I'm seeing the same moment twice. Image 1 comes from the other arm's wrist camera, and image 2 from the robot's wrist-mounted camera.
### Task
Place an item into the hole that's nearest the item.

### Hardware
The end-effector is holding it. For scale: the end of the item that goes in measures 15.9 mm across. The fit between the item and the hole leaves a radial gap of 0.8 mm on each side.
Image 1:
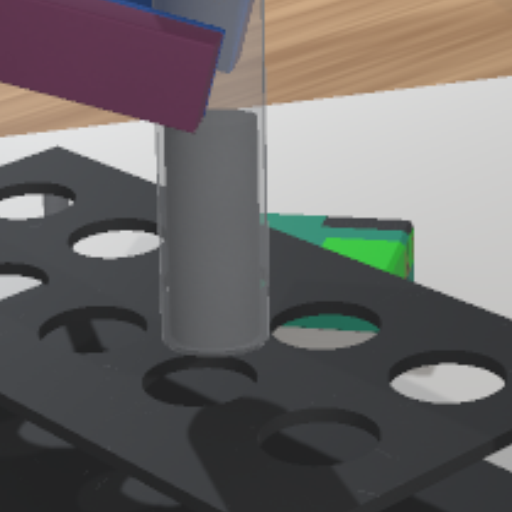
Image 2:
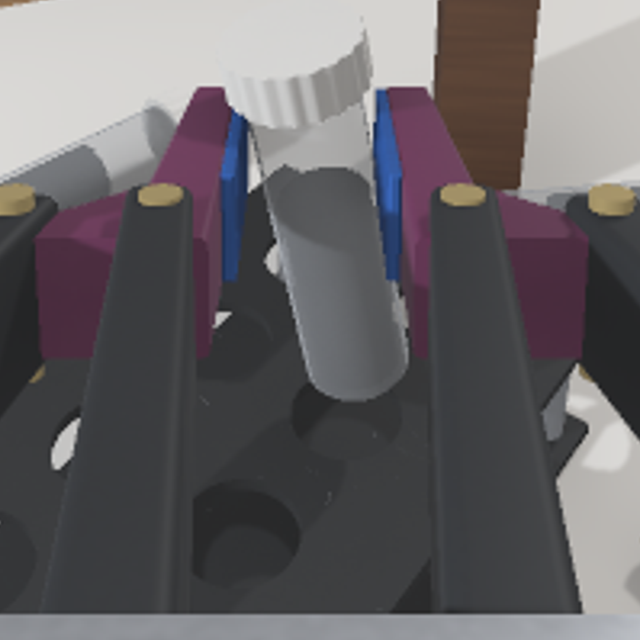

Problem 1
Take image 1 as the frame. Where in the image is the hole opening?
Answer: [199, 379]
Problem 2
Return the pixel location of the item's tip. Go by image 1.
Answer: [215, 342]
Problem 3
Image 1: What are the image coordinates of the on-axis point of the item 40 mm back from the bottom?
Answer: [209, 73]
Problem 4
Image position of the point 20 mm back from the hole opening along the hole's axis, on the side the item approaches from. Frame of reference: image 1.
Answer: [192, 257]
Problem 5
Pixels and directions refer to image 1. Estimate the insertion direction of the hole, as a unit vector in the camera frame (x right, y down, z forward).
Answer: [0.09, 0.89, 0.44]
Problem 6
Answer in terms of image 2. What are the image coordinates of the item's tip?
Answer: [358, 364]
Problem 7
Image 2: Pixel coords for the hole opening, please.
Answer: [346, 413]
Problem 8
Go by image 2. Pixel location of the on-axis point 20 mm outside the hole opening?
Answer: [348, 319]
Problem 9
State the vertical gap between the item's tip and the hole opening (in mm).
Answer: 7 mm
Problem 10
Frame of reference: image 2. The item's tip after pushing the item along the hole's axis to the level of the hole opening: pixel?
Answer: [357, 397]
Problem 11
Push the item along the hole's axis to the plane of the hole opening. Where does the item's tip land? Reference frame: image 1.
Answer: [218, 386]
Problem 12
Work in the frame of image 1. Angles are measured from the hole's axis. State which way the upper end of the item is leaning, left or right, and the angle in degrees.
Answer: Right, 2 degrees
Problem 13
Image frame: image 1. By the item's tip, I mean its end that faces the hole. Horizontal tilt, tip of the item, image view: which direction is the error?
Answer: Left
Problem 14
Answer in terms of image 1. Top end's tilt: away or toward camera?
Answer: away
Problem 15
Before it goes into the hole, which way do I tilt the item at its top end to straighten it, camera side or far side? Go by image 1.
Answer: Camera side
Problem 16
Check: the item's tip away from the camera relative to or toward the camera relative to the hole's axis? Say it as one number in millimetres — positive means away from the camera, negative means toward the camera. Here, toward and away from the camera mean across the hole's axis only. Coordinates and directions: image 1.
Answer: -3
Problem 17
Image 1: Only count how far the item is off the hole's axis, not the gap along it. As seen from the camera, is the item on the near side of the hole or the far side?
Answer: near
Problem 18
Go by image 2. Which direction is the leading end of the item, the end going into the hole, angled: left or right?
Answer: right
